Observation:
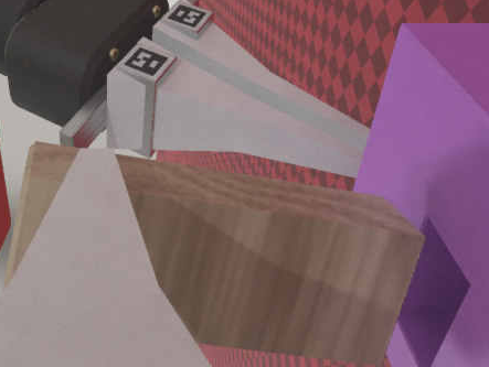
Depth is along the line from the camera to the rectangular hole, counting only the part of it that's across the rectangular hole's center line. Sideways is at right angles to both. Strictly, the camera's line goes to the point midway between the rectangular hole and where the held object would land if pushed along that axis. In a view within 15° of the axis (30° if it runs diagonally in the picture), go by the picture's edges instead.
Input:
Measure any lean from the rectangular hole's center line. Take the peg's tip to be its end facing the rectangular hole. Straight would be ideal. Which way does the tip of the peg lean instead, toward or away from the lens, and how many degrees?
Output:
Away from the lens, 10°

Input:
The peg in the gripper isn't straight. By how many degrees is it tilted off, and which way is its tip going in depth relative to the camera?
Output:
10°, tip away from the camera

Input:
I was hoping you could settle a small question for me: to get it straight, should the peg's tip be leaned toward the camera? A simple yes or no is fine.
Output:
Yes

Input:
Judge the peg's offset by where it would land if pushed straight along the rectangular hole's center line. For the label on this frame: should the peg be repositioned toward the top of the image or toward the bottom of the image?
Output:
Bottom

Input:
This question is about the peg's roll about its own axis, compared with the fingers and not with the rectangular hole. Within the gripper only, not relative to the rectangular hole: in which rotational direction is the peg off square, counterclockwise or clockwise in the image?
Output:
Counterclockwise

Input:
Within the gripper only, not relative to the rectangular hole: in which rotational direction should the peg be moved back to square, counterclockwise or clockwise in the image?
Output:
Clockwise

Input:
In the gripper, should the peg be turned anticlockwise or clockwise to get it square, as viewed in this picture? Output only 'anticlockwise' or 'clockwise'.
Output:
clockwise

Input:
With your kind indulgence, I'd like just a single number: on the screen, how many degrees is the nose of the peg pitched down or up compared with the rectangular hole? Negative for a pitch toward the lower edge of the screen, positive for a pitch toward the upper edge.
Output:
-7°

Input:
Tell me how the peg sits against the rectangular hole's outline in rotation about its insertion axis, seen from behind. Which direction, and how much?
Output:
Counterclockwise, 17 degrees

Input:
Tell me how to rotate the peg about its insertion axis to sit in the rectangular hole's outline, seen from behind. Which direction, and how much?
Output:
Clockwise, 17 degrees

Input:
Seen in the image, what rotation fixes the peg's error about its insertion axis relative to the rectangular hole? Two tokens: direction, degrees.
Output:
clockwise 17
